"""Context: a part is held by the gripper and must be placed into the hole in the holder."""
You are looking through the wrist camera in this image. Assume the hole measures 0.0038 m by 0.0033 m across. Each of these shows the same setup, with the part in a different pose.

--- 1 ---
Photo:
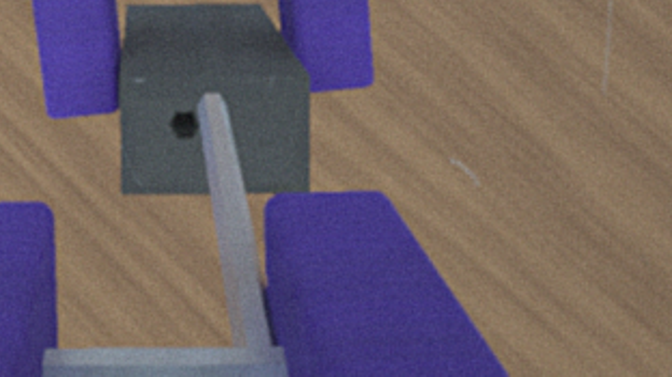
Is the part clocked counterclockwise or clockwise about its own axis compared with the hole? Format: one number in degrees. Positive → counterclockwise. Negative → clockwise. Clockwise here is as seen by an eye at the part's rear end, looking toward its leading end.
0
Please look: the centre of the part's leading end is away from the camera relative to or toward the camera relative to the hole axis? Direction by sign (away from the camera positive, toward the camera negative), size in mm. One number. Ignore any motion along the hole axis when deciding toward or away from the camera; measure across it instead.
-3.7
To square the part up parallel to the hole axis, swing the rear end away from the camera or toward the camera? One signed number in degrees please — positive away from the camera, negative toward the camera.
-8
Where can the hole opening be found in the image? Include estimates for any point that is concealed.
[184, 125]
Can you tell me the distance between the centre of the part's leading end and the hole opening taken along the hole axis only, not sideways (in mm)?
6.1 mm

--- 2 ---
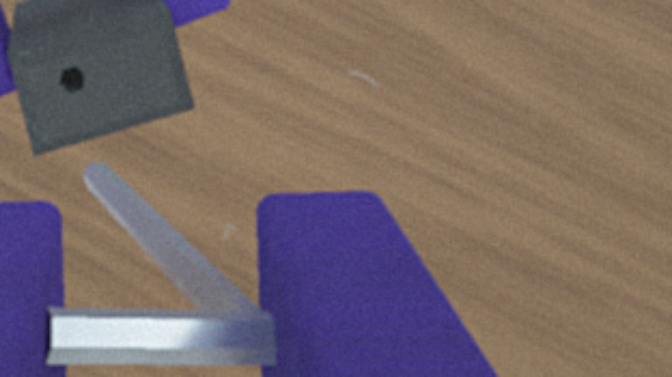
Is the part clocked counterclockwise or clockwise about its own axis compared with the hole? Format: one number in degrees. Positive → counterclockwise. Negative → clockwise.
-23
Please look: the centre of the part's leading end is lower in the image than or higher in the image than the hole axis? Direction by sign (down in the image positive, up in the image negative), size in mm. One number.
5.7
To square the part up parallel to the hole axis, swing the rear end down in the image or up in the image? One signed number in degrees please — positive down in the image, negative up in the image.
3
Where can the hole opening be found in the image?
[72, 79]
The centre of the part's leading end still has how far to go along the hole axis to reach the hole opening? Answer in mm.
Hard to tell when looking along the axis: probably 15 to 29 mm. A look from the side would settle it.

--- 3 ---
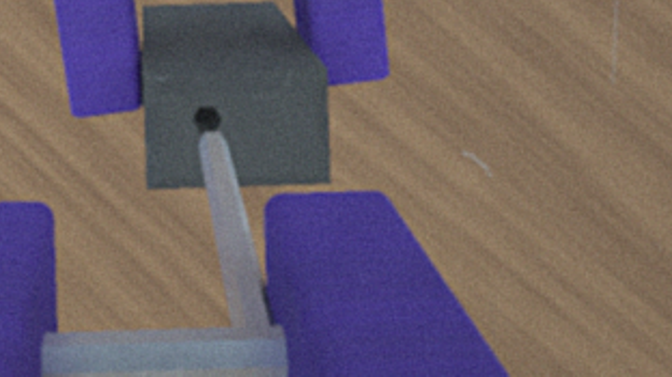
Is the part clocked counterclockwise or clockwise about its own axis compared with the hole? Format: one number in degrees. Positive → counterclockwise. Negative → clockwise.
0
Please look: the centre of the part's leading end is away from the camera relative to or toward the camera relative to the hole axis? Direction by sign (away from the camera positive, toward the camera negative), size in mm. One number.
0.0
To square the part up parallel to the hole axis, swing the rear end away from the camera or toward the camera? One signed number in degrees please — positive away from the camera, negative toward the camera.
0
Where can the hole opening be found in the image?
[207, 120]
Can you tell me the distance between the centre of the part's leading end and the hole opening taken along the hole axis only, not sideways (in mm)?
8.6 mm
